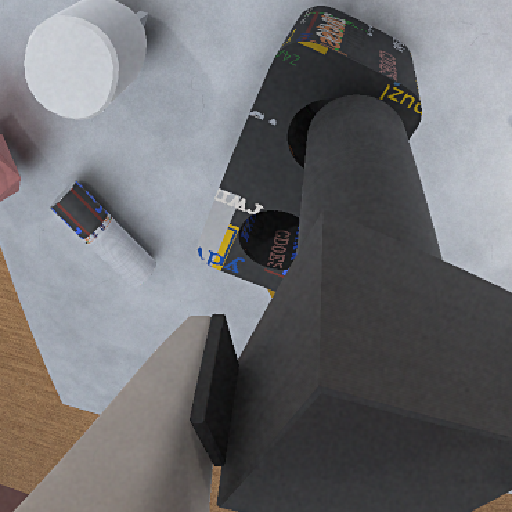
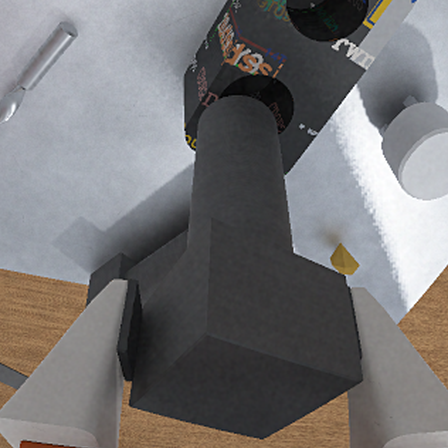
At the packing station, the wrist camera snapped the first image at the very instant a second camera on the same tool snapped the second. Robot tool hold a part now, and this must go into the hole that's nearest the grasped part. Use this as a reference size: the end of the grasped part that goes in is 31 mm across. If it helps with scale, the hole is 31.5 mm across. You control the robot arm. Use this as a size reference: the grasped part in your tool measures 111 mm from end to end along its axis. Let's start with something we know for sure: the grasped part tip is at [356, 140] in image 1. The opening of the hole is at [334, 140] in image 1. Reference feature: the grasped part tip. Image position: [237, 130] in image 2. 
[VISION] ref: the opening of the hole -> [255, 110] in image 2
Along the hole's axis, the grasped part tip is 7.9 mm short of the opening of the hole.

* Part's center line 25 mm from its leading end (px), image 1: [360, 179]
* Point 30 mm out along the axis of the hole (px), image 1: [325, 190]
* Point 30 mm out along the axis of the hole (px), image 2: [267, 150]
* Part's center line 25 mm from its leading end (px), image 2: [238, 168]
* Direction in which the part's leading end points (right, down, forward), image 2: [0.05, -0.71, 0.70]
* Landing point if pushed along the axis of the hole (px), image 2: [235, 120]
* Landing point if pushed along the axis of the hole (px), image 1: [357, 129]
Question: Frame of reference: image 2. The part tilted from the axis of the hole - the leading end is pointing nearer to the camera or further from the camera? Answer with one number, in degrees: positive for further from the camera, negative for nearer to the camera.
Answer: -1
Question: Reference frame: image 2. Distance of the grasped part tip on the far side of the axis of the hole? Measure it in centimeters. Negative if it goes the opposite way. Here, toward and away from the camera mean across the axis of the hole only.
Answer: +0.24
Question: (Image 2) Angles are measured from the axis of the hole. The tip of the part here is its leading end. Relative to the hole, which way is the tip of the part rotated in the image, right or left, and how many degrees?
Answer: Right, 5 degrees
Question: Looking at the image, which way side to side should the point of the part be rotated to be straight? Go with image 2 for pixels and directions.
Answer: Left
